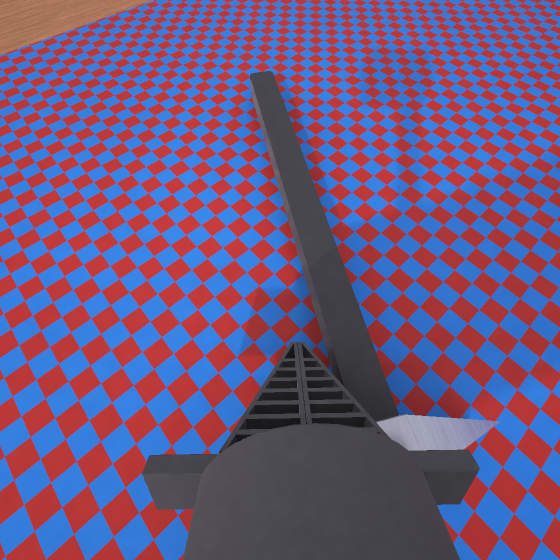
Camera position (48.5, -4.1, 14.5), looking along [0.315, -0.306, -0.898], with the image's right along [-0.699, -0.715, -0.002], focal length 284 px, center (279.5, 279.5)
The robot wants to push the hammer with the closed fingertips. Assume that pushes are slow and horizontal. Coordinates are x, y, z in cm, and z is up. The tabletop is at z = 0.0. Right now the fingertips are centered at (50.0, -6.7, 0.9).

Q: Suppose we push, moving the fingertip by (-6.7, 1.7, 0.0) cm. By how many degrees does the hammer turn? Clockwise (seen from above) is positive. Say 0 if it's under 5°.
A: -22

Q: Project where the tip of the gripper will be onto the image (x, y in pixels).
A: (391, 509)

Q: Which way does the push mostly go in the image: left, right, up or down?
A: down

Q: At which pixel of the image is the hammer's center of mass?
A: (358, 389)

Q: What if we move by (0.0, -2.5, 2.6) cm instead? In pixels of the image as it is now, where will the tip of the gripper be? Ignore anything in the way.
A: (341, 296)

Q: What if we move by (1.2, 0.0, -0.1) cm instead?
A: (279, 334)
